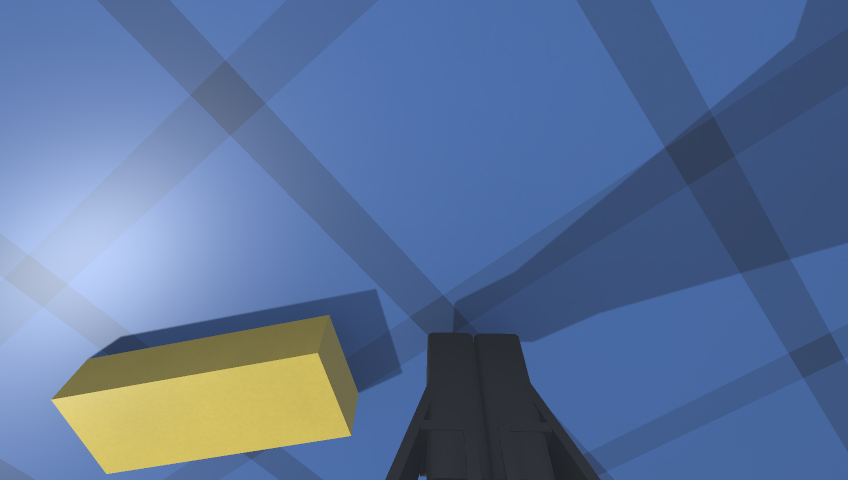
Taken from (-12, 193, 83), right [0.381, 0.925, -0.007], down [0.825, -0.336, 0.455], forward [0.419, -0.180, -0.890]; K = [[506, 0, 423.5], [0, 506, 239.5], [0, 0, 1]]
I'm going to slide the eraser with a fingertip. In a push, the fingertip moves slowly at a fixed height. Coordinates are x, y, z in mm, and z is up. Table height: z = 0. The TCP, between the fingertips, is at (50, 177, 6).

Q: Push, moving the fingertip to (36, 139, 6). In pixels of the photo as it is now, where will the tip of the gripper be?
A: (267, 354)

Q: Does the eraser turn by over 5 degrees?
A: Yes.
